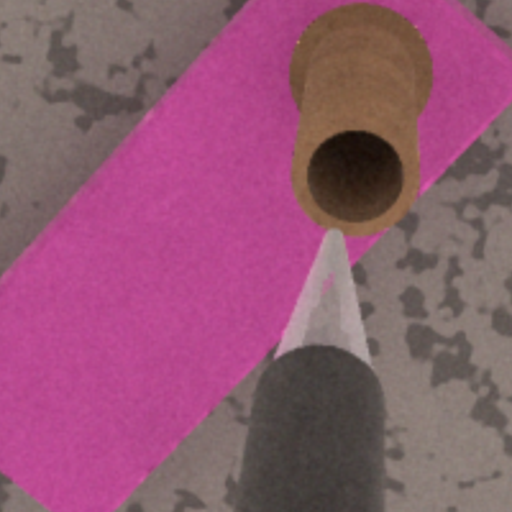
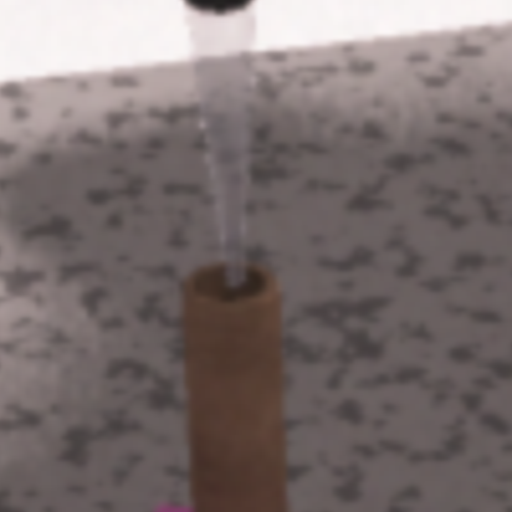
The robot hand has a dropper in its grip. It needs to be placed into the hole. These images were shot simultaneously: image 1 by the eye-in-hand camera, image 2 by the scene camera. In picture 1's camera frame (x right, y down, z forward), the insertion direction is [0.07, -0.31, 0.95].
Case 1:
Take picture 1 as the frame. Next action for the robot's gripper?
Move the dropper 1 mm to the right and 5 mm nearer to the camera. Then push it straight in.
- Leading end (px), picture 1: (334, 237)
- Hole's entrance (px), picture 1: (355, 176)
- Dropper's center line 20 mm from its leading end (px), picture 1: (326, 319)
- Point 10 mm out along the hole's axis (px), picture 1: (353, 212)
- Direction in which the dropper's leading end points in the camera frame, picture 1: [0.07, -0.30, 0.95]
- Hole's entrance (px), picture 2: (230, 283)
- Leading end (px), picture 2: (234, 283)
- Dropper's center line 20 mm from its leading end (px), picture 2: (226, 125)
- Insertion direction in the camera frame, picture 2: [0.04, 0.92, 0.38]
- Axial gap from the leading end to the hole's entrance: 3 mm
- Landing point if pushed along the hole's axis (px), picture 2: (235, 304)
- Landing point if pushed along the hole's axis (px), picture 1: (335, 227)
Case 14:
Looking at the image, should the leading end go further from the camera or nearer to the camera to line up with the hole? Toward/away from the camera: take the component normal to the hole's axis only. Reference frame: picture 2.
Further
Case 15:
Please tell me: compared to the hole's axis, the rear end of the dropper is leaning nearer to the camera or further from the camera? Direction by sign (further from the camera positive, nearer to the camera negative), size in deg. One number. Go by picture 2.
1
